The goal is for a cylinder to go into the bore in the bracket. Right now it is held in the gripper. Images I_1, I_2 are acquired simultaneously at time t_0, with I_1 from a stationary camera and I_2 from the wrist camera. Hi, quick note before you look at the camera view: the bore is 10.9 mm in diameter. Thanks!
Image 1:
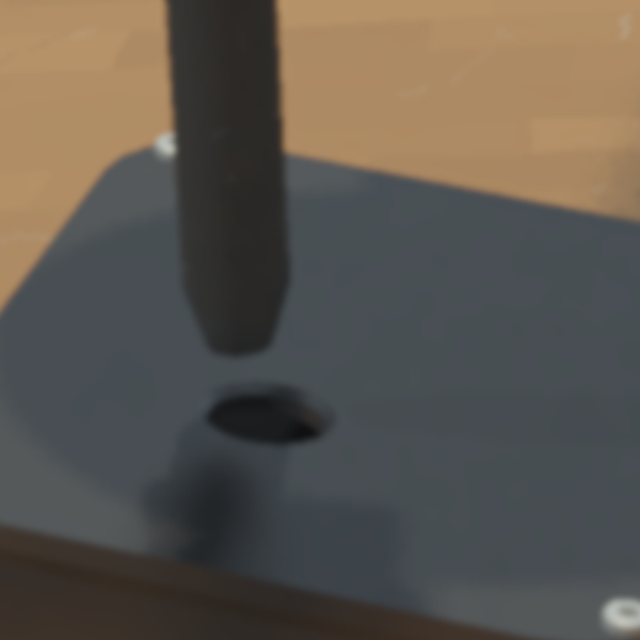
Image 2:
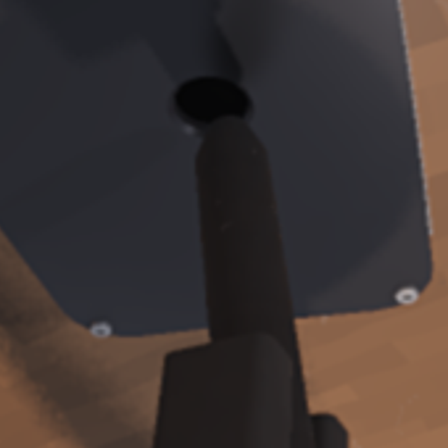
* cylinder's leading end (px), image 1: (239, 342)
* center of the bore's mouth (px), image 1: (267, 413)
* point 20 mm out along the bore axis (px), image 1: (291, 208)
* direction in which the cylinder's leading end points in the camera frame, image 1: [0.08, 0.81, 0.58]
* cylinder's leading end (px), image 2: (228, 133)
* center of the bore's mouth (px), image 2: (210, 108)
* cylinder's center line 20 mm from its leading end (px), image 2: (241, 237)
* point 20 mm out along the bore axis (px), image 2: (200, 212)
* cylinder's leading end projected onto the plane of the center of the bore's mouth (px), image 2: (230, 101)
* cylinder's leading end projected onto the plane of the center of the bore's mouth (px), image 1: (232, 409)
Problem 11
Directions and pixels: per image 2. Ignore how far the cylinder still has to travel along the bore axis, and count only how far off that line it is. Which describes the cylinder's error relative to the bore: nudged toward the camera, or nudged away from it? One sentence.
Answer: It's nudged toward the camera.
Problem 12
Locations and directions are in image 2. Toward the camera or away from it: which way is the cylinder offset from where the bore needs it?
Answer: Toward
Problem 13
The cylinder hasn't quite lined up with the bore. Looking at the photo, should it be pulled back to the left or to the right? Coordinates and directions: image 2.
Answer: It should be pulled back to the left.
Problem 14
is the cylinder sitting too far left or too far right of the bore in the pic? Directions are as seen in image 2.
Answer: too far right
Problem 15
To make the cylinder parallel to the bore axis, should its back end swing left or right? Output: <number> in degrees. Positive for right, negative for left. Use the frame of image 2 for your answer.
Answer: -7
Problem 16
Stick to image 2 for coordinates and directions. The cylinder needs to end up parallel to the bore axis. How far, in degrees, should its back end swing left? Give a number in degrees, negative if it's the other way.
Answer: +7
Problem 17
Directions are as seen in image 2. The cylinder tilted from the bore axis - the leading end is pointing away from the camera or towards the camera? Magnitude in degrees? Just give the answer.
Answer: 5° away
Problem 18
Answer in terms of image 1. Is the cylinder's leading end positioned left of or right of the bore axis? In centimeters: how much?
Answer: 0.3 cm left
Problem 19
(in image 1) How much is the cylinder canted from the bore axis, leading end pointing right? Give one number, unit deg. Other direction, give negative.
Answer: +9
